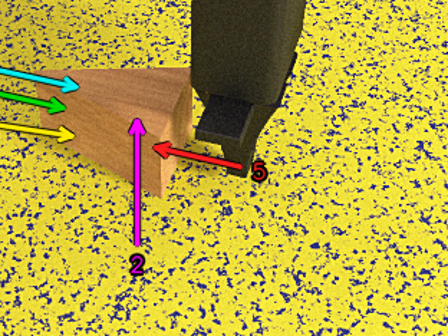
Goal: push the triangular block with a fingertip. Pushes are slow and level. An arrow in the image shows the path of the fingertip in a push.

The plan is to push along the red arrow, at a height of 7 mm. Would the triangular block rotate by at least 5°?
No
